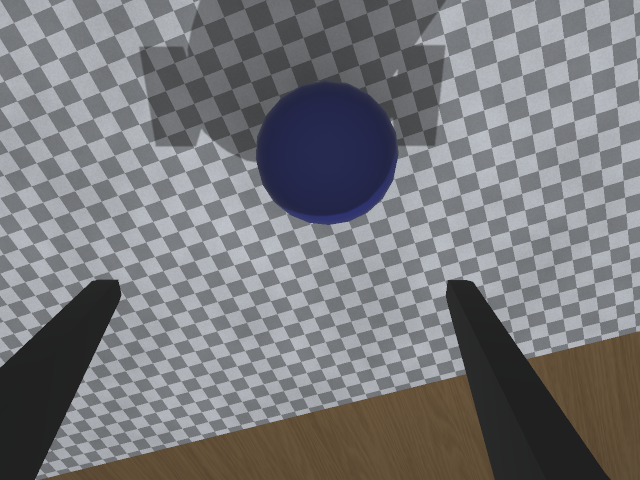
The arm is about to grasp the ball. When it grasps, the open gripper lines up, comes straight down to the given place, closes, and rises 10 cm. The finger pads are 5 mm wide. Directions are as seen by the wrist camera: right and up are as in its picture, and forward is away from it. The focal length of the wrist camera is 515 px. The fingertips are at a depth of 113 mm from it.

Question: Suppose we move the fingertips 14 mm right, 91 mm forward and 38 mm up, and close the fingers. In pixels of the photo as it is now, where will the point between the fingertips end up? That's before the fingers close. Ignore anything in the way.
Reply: (335, 170)

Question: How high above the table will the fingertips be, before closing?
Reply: 24 mm

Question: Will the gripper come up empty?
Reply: No.
